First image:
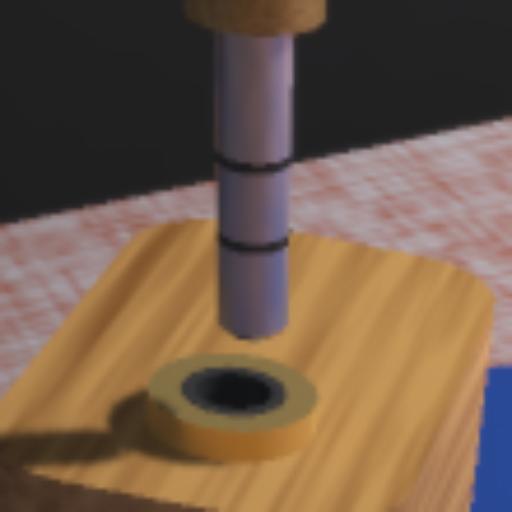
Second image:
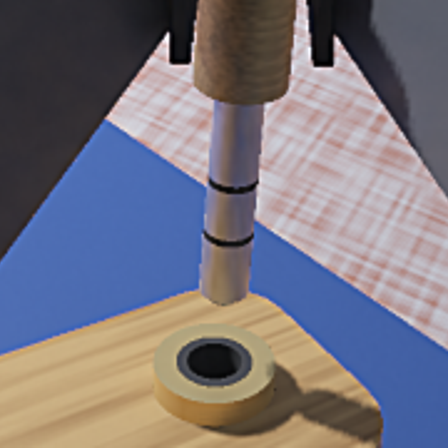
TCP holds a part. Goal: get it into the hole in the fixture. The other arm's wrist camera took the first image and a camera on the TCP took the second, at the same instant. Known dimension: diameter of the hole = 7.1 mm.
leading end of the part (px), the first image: [252, 330]
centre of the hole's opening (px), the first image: [233, 391]
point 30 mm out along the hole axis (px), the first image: [252, 86]
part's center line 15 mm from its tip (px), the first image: [253, 176]
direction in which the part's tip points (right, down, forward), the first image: [-0.11, 0.84, 0.52]
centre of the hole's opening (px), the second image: [214, 361]
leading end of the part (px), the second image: [223, 294]
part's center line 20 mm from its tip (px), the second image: [234, 155]
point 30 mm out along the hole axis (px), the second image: [222, 146]
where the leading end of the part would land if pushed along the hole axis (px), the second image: [221, 347]
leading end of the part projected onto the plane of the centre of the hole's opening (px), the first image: [247, 405]
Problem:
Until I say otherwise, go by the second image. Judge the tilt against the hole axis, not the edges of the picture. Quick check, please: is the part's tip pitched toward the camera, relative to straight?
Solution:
No
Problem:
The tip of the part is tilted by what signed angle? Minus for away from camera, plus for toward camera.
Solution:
-2°
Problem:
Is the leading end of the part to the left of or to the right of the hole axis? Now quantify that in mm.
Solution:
0.8 mm right
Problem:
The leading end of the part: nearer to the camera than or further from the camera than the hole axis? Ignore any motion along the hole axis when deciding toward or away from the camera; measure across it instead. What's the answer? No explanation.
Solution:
further
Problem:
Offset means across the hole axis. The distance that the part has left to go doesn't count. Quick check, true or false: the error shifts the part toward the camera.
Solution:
False
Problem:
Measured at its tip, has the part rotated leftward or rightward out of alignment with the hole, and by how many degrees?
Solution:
Leftward, 2°
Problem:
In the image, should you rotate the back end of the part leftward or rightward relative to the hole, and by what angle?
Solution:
Leftward, 2°
